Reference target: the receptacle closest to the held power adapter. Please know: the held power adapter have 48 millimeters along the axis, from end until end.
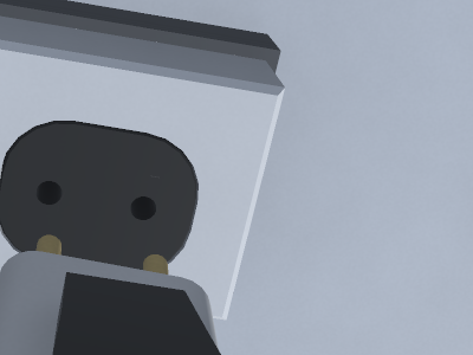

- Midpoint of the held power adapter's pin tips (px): (102, 254)
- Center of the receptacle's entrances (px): (96, 200)
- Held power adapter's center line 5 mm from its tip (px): (101, 269)
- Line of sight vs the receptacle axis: 26.6°
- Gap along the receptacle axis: 19.1 mm
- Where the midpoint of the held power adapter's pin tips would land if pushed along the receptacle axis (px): (98, 204)

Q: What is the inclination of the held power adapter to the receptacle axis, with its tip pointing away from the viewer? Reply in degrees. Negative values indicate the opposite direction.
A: -0.7

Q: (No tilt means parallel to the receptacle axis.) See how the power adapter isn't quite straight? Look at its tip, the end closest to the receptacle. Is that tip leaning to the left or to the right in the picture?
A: Right

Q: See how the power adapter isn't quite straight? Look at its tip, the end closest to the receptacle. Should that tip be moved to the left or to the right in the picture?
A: Left

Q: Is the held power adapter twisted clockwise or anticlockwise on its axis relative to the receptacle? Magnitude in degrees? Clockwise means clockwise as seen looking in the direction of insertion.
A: Anticlockwise, 0.4°

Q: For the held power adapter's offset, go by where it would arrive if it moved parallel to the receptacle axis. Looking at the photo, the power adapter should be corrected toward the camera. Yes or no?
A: Yes

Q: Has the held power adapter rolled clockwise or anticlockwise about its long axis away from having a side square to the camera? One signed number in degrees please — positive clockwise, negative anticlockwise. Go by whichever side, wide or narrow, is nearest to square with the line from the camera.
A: 8.5
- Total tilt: 3.2°
